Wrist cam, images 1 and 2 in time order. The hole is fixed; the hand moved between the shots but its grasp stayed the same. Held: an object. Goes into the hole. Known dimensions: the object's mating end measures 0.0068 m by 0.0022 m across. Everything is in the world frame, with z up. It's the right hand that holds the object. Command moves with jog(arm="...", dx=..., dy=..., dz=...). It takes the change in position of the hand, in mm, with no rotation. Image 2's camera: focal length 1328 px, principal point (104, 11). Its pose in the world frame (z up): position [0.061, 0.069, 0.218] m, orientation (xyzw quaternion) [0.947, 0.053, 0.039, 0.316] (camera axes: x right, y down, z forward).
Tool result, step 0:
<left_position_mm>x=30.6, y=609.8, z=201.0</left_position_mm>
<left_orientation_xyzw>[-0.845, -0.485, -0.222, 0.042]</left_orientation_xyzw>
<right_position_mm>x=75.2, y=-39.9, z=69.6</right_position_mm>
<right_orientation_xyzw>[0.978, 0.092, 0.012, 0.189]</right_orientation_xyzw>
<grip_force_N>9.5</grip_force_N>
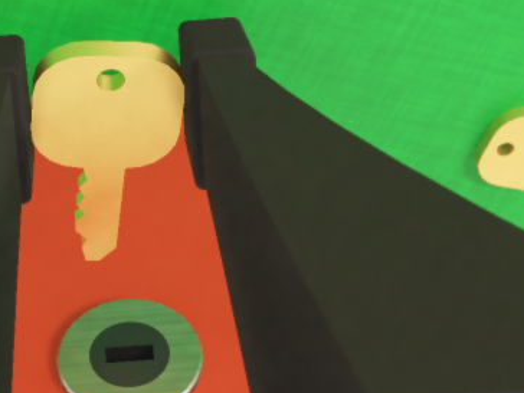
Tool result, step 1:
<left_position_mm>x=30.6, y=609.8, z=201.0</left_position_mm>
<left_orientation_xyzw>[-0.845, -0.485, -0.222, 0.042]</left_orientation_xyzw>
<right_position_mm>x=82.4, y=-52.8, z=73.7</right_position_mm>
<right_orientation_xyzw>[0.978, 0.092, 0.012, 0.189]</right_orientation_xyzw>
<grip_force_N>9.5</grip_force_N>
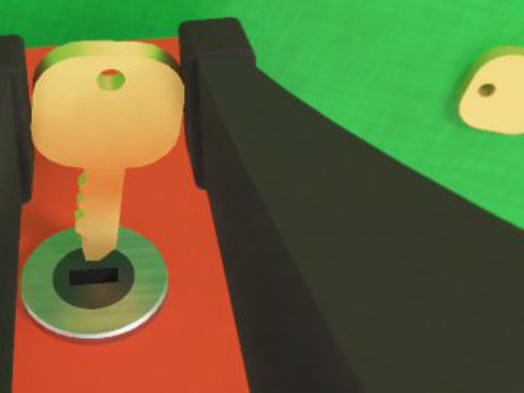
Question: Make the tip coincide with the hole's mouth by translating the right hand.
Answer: jog(arm="right", dx=0.4, dy=-2.1, dz=2.6)

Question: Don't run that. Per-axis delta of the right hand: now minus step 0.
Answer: x=7.2, y=-12.9, z=4.1

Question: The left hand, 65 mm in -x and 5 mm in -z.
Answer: jog(arm="left", dx=-65.0, dy=0.0, dz=-5.0)
